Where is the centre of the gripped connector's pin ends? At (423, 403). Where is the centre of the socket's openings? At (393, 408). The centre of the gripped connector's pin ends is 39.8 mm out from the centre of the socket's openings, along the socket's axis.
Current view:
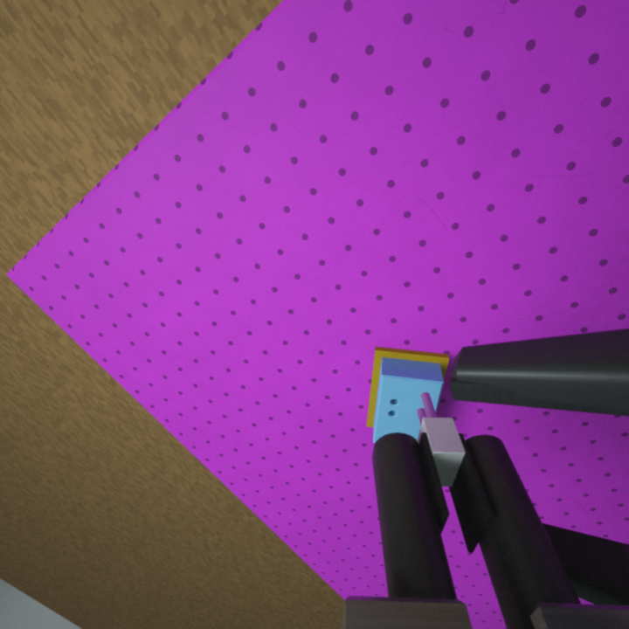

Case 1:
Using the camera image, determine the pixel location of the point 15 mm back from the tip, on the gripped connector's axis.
(433, 439)

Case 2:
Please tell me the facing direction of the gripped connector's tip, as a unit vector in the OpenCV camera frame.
[0.03, -0.56, 0.83]

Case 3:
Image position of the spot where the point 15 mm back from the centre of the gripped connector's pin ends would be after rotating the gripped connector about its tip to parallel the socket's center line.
(427, 436)

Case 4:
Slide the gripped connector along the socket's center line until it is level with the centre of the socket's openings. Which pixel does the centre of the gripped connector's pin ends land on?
(415, 340)

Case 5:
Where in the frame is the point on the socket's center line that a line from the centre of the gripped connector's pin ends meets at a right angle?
(395, 477)

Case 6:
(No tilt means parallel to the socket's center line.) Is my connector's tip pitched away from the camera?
No.

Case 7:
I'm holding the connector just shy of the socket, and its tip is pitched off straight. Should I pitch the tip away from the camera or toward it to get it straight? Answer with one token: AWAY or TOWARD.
AWAY

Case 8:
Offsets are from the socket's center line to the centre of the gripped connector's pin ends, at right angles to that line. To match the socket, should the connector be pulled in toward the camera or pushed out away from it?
Pushed out

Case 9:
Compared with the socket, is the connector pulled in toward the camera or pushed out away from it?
Pulled in

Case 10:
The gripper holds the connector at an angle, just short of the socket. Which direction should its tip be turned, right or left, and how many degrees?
Right, 8 degrees

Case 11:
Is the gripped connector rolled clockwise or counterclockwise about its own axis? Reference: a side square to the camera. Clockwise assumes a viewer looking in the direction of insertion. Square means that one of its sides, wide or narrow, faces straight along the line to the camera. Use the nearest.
Clockwise
